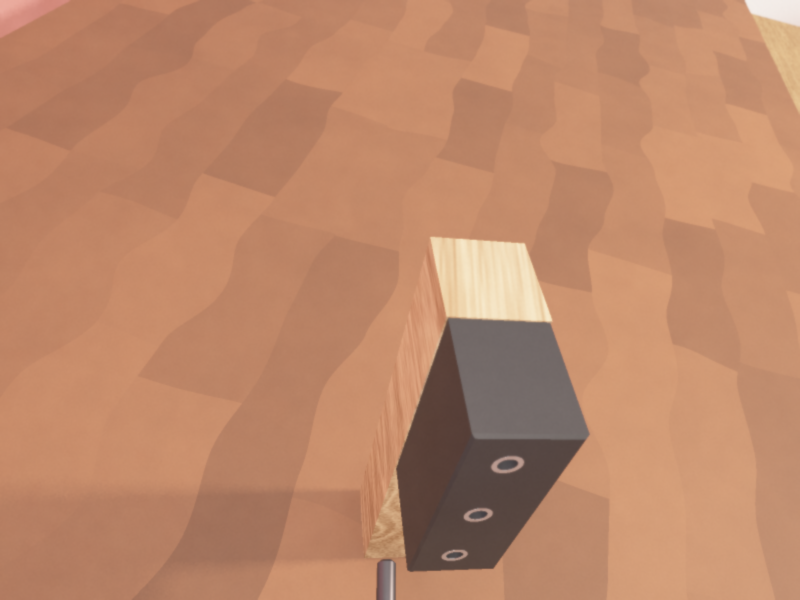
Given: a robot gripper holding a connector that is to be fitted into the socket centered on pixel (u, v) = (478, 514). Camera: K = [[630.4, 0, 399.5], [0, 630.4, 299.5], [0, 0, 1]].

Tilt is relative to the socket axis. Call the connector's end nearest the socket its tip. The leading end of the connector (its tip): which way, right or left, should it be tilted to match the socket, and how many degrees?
Left, 6.1°
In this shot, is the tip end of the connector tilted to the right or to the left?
It's tilted to the right.
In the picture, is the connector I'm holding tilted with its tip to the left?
No
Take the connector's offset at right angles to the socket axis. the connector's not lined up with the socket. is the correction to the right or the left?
to the right
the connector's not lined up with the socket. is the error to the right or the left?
to the left
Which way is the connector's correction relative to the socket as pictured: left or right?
Right
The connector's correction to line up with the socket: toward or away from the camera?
Away
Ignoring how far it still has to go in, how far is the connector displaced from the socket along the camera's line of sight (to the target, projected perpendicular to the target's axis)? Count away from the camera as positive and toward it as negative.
-2.8 mm
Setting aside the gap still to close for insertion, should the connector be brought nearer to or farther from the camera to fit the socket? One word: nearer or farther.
farther
